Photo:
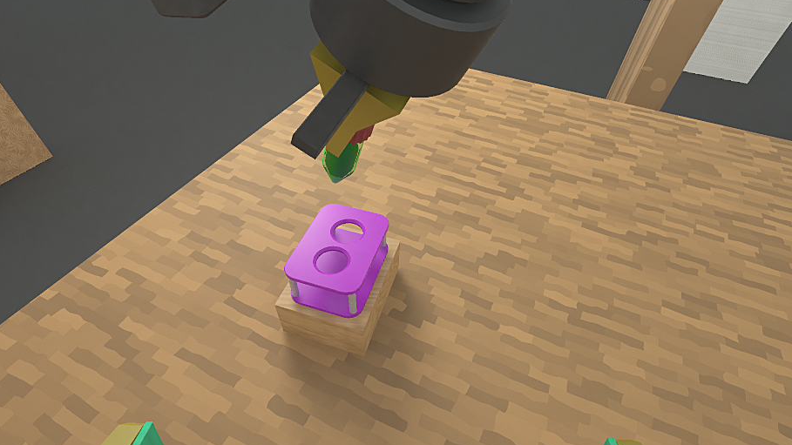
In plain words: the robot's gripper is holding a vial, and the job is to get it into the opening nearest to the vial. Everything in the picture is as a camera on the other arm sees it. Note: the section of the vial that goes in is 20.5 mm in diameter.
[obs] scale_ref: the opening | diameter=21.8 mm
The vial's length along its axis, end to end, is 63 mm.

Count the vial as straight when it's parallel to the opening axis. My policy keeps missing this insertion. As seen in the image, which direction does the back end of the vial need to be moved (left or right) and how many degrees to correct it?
Left, 11 degrees

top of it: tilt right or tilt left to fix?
left

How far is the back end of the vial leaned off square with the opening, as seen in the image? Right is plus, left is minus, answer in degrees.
11°

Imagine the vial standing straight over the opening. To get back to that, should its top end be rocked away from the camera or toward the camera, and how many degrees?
Away from the camera, 19 degrees.

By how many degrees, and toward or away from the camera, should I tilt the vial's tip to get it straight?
19 degrees, toward the camera.

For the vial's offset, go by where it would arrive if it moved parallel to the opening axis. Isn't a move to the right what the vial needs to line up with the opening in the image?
Yes

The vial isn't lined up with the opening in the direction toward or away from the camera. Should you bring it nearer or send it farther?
Nearer

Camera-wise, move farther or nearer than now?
Nearer

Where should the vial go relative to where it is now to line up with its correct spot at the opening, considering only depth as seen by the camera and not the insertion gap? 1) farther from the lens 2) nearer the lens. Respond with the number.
2
